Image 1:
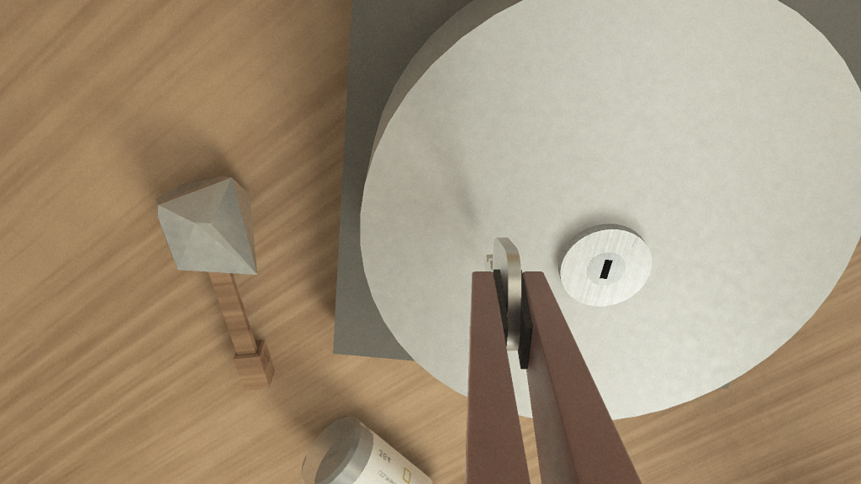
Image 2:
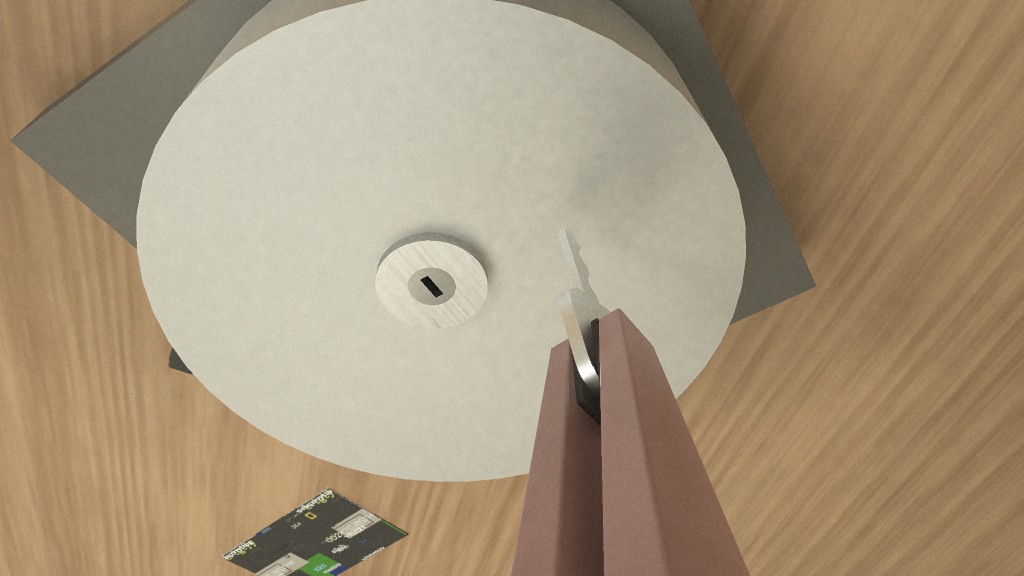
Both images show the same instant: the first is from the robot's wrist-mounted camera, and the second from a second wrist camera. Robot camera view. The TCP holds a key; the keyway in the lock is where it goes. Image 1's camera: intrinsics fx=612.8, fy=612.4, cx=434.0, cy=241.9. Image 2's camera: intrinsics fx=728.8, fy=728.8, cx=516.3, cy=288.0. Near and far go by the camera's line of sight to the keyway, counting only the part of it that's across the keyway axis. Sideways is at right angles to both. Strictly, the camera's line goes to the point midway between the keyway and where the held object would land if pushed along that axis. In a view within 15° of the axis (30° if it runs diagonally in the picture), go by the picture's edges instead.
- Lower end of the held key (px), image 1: (487, 260)
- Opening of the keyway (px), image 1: (606, 269)
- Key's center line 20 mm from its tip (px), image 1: (496, 276)
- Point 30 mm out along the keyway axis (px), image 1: (632, 324)
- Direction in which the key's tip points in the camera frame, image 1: [-0.05, -0.20, 0.98]
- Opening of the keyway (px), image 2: (431, 286)
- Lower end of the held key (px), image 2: (565, 229)
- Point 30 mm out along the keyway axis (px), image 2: (425, 364)
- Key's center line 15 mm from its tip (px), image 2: (580, 276)
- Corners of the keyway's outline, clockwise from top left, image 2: (419, 279), (427, 275), (443, 293), (435, 297)
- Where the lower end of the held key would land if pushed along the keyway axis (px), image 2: (564, 221)
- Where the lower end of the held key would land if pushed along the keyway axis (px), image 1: (486, 254)
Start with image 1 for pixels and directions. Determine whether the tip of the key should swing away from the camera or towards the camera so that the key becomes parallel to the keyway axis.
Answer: Towards
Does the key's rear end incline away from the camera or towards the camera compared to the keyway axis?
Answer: Towards
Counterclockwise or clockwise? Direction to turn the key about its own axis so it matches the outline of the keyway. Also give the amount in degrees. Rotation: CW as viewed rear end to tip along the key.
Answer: 7° clockwise
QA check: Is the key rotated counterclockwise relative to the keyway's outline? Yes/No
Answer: Yes
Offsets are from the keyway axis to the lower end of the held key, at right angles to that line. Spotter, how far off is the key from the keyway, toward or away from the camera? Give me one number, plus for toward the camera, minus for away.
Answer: +19.4 mm
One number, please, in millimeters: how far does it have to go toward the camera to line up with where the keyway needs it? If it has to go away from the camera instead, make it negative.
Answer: -19.4 mm
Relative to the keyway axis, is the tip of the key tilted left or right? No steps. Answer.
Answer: Left
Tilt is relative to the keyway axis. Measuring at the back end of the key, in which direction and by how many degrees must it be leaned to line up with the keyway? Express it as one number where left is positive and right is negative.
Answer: +8°
